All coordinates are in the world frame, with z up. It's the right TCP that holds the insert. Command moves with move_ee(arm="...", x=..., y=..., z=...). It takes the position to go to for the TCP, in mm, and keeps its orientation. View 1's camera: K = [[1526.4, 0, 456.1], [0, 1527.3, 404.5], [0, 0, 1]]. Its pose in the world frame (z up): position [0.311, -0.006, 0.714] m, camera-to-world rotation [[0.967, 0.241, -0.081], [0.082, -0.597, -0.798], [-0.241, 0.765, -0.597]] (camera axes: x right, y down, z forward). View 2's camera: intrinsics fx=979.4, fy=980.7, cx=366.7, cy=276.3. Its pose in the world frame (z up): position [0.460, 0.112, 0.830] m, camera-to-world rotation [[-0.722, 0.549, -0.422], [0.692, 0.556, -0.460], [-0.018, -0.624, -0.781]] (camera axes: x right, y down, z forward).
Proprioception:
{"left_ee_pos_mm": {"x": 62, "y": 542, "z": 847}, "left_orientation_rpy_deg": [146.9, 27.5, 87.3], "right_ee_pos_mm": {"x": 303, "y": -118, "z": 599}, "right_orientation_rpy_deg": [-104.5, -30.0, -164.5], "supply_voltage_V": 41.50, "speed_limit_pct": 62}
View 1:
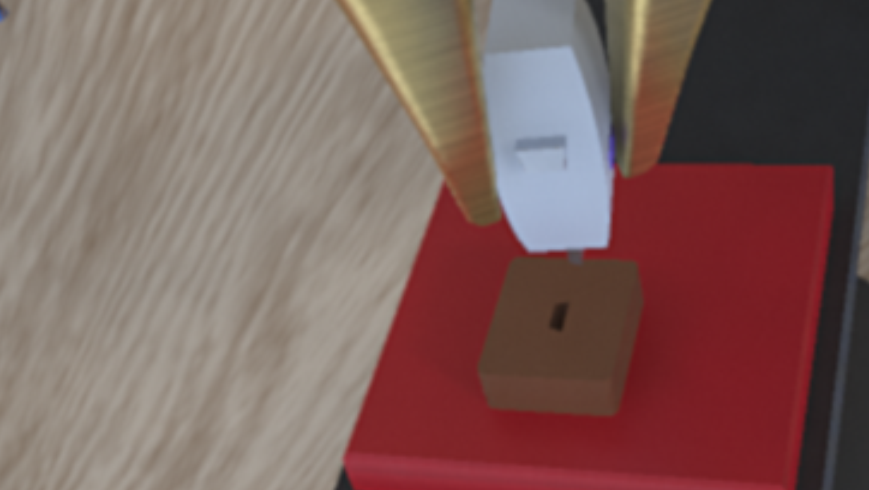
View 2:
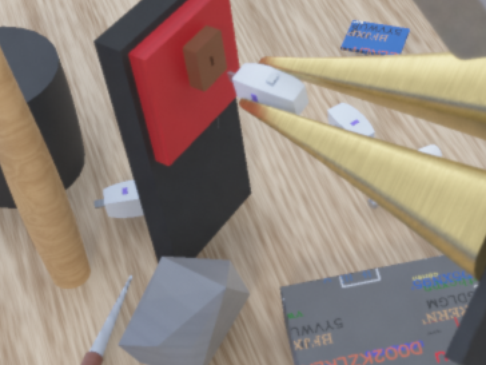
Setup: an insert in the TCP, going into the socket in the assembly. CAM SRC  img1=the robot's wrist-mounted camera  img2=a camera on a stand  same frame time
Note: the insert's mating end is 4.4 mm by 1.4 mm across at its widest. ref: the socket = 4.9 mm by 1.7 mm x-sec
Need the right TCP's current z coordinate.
599 mm
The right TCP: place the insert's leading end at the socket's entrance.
move_ee(arm="right", x=303, y=-129, z=599)
